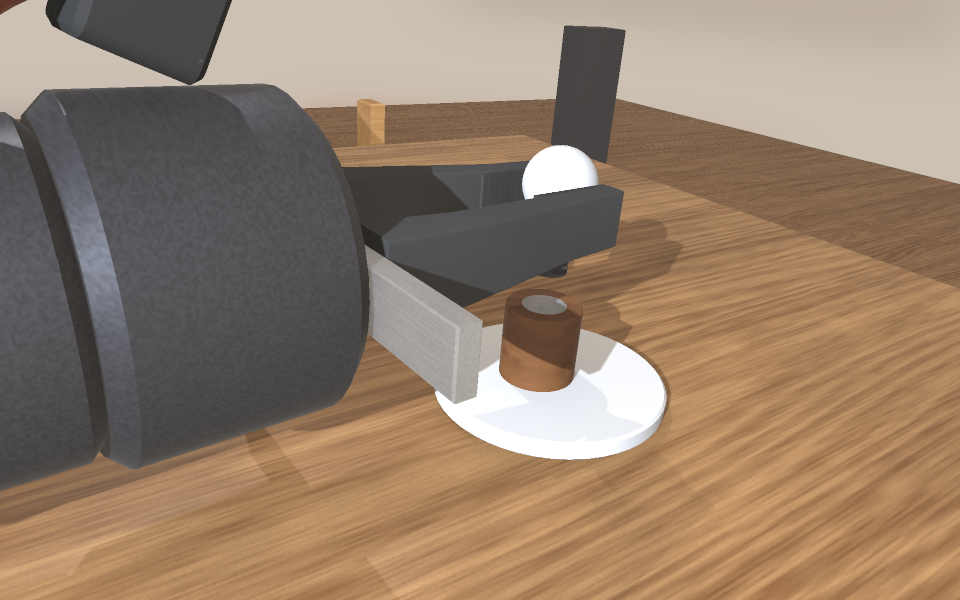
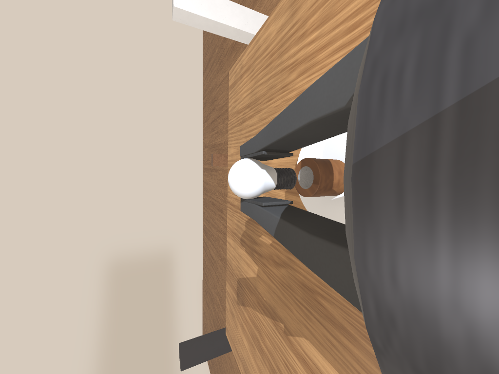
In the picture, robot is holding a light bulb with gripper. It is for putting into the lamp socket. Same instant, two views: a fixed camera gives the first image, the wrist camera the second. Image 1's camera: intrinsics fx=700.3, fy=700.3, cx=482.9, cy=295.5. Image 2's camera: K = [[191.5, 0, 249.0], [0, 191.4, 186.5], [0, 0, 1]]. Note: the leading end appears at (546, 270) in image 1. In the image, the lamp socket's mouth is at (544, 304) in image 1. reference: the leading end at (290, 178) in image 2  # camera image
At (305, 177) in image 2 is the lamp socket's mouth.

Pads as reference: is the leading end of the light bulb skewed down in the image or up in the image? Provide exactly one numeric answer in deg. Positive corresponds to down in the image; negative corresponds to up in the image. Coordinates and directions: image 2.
0
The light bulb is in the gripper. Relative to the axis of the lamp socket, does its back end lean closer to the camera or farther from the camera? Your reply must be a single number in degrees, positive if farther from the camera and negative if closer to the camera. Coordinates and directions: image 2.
3
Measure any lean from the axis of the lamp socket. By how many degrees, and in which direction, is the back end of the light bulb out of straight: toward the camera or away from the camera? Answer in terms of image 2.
3°, away from the camera
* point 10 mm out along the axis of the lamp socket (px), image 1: (547, 277)
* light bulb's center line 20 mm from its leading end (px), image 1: (555, 212)
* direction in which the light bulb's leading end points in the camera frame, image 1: [-0.11, 0.91, 0.39]
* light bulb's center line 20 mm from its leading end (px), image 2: (262, 178)
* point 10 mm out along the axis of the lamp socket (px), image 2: (293, 177)
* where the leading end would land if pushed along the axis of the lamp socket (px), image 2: (305, 178)
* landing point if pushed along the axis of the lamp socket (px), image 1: (542, 303)
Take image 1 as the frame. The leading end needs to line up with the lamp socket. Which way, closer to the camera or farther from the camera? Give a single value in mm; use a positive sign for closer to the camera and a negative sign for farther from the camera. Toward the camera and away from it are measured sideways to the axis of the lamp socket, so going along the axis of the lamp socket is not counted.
0.5
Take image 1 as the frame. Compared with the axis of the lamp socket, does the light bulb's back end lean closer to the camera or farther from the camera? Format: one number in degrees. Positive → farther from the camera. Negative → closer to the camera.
2
